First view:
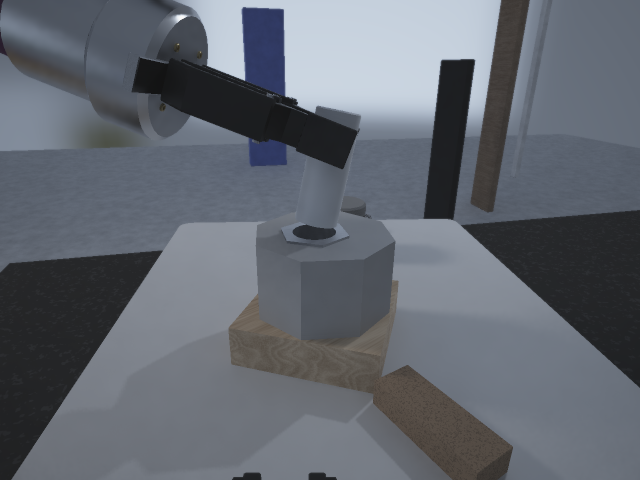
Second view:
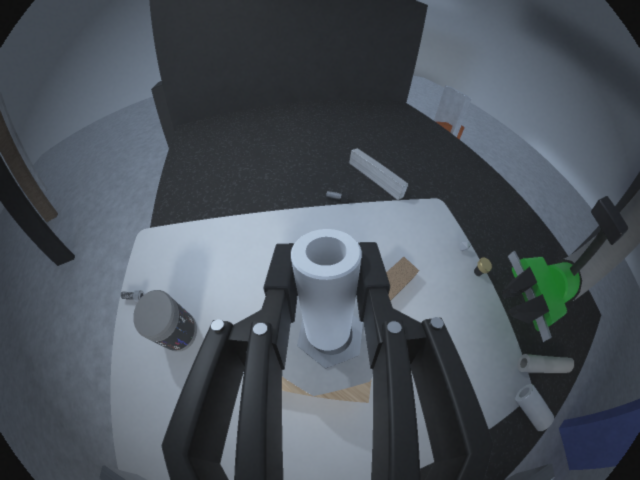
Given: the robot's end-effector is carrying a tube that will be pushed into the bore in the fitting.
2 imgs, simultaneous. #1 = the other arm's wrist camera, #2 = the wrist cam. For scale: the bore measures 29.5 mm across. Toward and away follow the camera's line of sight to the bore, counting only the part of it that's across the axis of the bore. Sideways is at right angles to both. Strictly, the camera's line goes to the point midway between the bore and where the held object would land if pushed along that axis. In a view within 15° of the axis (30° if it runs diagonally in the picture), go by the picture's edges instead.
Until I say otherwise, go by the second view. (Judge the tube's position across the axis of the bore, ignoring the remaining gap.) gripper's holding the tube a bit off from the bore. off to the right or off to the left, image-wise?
to the left

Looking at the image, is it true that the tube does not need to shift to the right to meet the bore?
No

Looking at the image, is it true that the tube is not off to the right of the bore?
Yes

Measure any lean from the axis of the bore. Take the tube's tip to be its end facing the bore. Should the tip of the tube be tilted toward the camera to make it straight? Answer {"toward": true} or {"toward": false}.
{"toward": false}

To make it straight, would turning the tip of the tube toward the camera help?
No

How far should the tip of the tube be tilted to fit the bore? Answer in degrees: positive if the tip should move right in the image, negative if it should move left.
-8.8°

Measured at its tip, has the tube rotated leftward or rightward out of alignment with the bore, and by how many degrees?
Rightward, 8.8°
